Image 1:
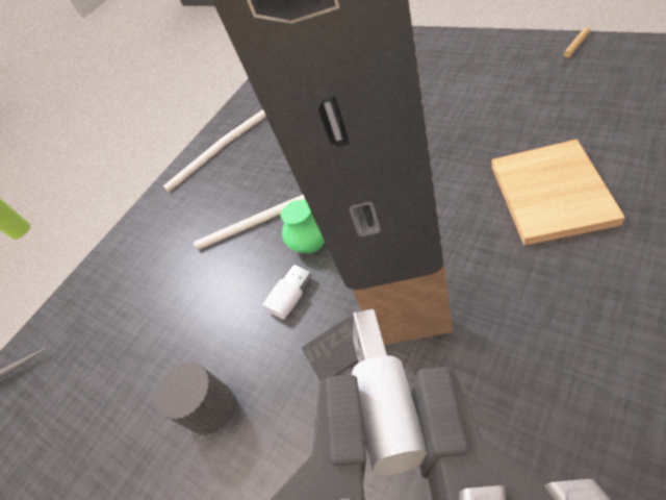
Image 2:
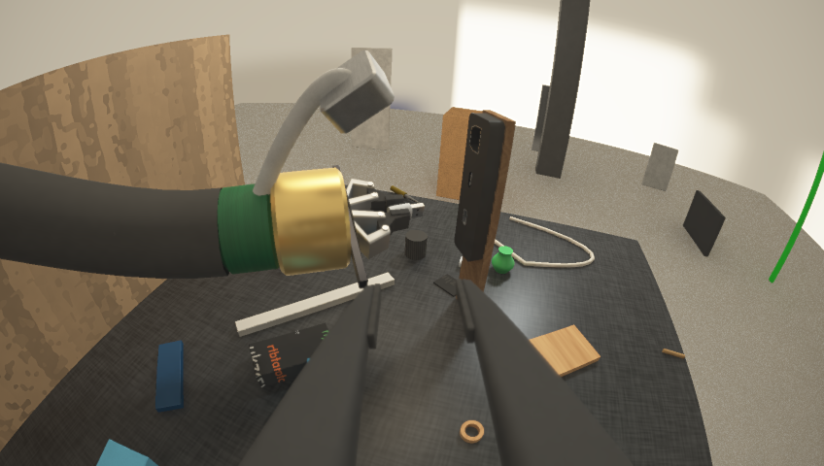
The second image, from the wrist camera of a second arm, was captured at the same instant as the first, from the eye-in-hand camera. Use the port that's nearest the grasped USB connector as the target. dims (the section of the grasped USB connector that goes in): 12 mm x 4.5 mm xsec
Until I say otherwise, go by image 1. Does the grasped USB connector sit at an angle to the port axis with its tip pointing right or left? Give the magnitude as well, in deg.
Left, 6°
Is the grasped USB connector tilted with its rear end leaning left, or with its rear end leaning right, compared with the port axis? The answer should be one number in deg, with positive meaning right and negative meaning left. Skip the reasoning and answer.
6
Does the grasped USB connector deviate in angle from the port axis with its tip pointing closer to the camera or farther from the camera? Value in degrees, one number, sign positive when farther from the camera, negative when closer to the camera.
1
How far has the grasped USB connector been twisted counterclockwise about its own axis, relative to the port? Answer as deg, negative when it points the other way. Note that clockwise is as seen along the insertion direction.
-14
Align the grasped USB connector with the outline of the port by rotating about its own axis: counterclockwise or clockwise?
Counterclockwise
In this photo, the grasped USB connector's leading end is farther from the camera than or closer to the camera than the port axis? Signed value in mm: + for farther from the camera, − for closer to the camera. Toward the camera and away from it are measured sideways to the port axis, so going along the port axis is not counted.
-9.7
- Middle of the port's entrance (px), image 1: (365, 220)
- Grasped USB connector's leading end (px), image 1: (362, 324)
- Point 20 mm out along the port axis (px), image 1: (374, 274)
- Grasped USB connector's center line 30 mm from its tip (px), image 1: (398, 461)
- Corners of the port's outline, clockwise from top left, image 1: (351, 208), (369, 203), (377, 230), (361, 234)
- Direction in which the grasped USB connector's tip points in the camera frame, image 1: [-0.18, -0.76, 0.62]
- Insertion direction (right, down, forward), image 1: [-0.08, -0.79, 0.61]
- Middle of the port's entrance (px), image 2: (464, 217)
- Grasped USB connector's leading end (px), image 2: (422, 209)
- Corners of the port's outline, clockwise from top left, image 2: (464, 209), (467, 212), (465, 224), (462, 221)
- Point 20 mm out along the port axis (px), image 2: (444, 219)
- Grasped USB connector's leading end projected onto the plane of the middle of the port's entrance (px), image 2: (464, 205)
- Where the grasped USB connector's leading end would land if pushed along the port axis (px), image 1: (346, 200)
